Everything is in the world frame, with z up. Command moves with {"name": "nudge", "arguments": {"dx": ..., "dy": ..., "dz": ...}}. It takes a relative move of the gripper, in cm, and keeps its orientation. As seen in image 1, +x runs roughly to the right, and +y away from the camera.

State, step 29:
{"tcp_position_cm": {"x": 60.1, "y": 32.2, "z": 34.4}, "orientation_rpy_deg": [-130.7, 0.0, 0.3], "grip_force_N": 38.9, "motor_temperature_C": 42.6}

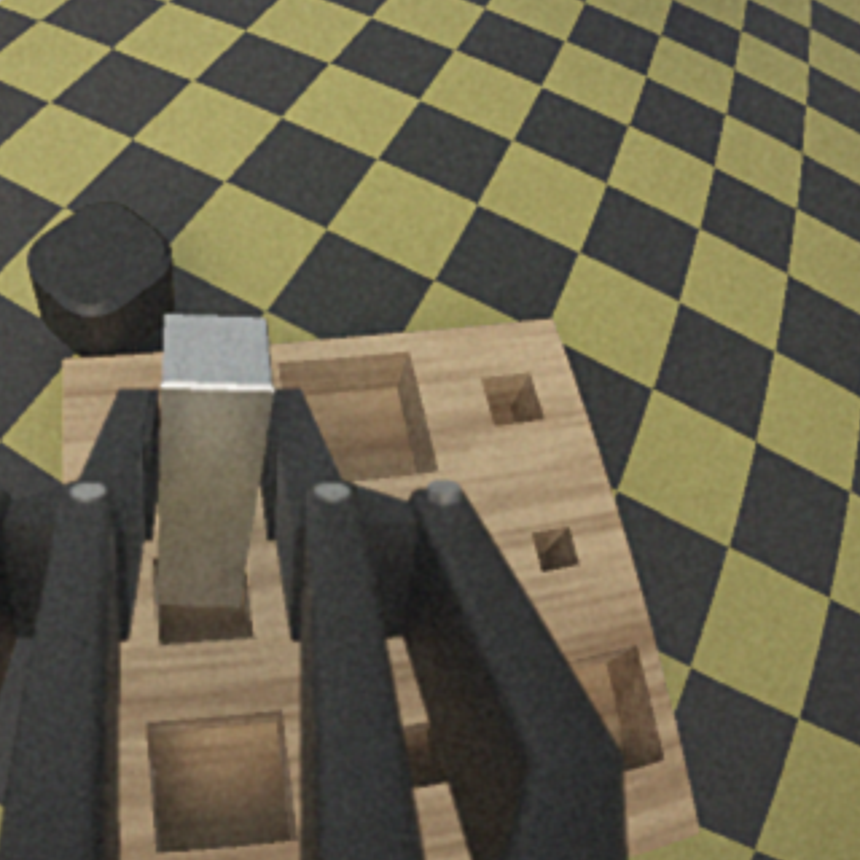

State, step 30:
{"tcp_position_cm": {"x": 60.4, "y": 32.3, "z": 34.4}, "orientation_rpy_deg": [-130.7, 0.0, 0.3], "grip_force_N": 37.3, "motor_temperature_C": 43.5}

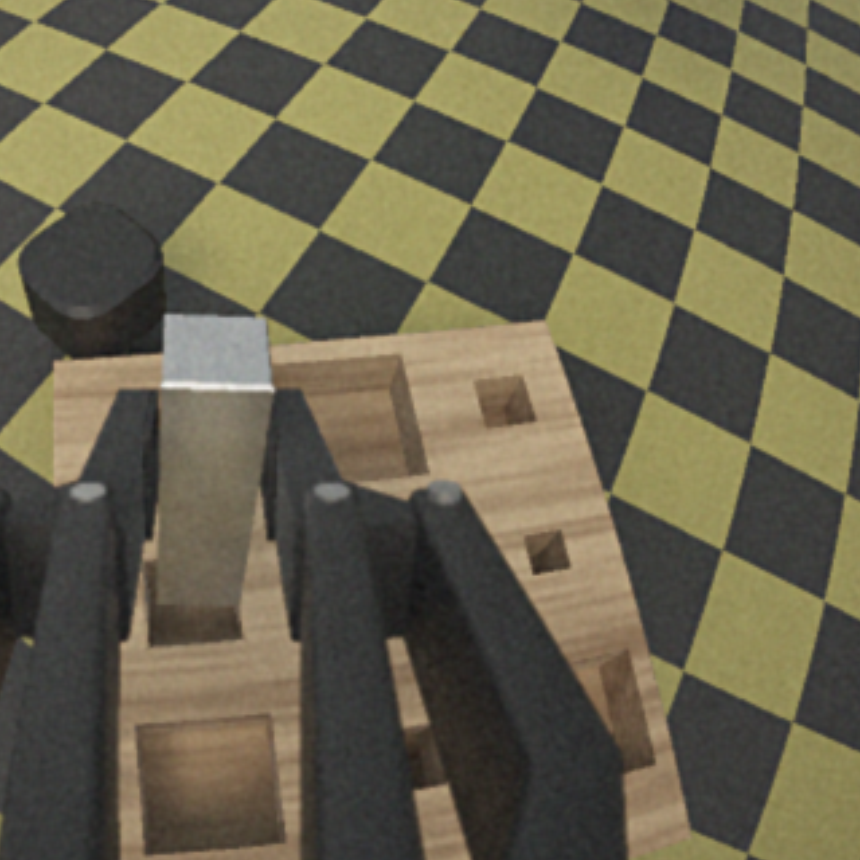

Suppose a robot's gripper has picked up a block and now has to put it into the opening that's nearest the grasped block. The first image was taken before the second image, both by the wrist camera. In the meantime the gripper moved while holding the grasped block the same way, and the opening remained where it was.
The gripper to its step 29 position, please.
{"name": "nudge", "arguments": {"dx": -0.3, "dy": -0.1, "dz": 0.0}}
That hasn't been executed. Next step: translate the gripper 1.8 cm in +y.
{"name": "nudge", "arguments": {"dx": 0.0, "dy": 1.8, "dz": 0.0}}
